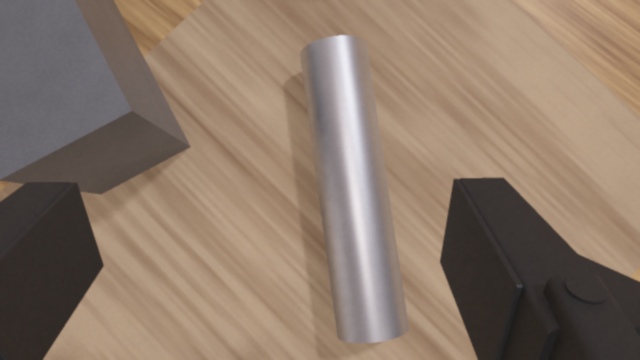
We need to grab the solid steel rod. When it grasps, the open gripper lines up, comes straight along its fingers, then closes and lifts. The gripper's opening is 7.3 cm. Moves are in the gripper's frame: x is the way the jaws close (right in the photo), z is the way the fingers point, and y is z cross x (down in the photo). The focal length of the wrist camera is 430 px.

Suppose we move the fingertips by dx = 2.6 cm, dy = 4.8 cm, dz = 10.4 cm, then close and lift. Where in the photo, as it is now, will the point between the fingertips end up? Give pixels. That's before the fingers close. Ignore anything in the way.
(352, 180)

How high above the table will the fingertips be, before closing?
1.2 cm

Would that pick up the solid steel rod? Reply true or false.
true
